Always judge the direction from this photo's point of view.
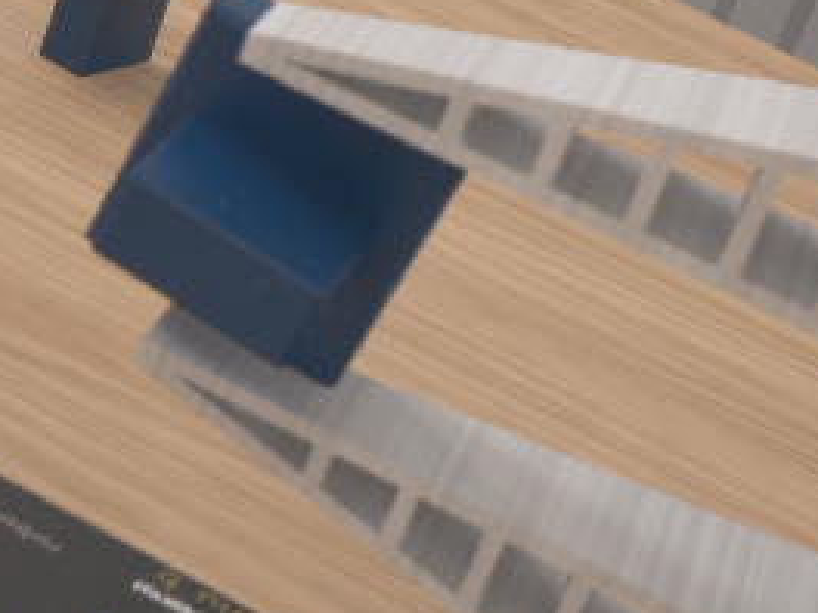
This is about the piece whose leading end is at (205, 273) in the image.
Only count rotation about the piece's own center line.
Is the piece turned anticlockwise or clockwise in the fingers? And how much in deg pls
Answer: Clockwise, 9°
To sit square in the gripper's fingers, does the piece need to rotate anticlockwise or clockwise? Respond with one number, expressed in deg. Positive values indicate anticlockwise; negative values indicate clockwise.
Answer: +9
